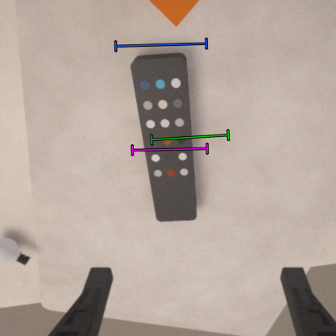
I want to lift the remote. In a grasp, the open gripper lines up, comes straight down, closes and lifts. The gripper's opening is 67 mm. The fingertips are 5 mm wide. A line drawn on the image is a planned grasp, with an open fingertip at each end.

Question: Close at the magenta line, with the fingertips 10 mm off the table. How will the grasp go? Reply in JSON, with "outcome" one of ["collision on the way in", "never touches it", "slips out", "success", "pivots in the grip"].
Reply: {"outcome": "success"}
